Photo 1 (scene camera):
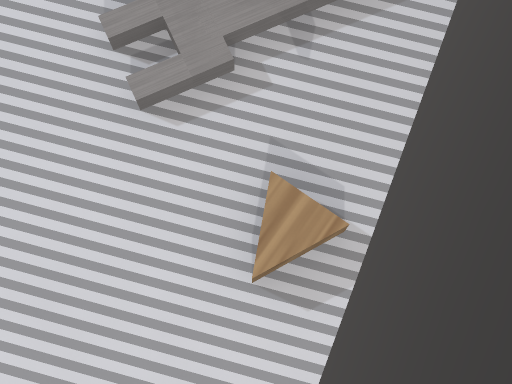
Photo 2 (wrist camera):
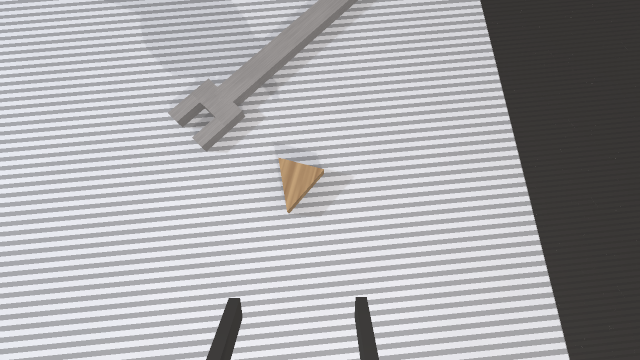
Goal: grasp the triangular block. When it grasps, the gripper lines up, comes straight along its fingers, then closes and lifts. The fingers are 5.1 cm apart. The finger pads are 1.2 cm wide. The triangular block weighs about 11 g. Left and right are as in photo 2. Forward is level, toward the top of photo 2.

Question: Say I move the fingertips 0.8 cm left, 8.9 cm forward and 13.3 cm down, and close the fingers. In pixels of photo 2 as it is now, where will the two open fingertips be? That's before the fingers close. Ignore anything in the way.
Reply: [274, 179] and [328, 178]

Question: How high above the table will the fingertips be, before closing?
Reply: 1.5 cm

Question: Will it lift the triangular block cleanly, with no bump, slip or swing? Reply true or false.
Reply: false
